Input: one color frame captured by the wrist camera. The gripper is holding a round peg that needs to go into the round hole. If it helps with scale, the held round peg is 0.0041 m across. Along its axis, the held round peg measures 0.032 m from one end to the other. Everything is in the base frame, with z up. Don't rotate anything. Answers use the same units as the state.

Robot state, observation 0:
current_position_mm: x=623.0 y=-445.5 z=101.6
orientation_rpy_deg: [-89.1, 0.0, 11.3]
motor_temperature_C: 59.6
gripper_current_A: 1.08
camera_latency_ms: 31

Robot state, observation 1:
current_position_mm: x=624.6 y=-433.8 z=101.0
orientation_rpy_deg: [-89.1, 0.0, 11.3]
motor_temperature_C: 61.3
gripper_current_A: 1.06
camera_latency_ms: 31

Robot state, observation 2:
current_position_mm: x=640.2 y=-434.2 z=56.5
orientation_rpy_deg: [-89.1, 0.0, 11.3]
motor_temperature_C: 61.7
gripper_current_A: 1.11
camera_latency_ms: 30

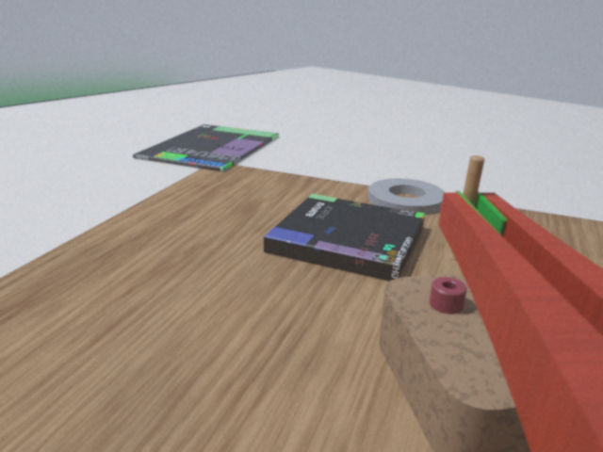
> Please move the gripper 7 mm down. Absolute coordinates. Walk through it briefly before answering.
Now at x=640.2 y=-434.2 z=56.5
Move by x=0.0 y=0.0 z=-7.0
x: 640.2 + 0.0 = 640.2
y: -434.2 + 0.0 = -434.2
z: 56.5 - 7.0 = 49.5
=> x=640.2 y=-434.2 z=49.5
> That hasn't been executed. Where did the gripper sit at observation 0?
x=623.0 y=-445.5 z=101.6
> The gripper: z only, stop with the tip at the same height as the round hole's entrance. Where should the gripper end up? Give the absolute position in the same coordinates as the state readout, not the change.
x=640.2 y=-434.2 z=45.8
